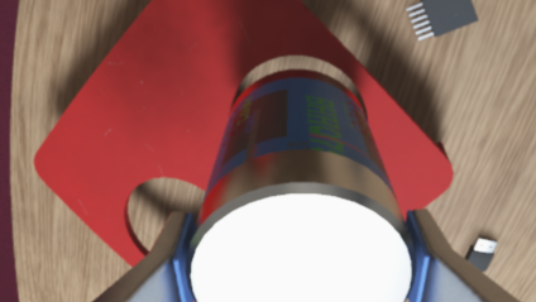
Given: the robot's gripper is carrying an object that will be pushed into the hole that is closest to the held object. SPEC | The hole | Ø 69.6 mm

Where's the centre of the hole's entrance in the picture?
(297, 124)
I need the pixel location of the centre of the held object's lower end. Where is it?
(297, 134)
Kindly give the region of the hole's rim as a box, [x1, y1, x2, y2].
[229, 55, 367, 186]
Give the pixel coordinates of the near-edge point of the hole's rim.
(320, 59)
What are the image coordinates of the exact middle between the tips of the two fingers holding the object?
(300, 243)
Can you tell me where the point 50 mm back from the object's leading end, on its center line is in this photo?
(298, 195)
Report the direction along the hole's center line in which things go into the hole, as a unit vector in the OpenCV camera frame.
[0.13, -0.29, 0.95]
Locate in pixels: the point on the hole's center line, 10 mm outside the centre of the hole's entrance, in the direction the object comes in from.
(294, 131)
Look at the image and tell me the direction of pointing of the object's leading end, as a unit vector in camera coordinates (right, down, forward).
[-0.01, -0.33, 0.94]
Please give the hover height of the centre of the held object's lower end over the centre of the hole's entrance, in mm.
27 mm
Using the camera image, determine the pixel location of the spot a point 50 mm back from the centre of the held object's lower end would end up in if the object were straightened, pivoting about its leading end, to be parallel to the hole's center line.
(277, 190)
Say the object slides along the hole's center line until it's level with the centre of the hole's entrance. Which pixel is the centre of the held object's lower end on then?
(304, 113)
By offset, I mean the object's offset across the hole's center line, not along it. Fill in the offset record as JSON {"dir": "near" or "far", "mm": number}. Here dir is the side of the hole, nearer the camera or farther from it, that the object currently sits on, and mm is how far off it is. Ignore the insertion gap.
{"dir": "near", "mm": 6}
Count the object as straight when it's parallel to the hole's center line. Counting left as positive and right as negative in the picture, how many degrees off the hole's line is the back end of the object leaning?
-8°
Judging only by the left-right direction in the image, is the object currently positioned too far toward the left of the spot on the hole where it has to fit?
No
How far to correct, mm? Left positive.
1 mm
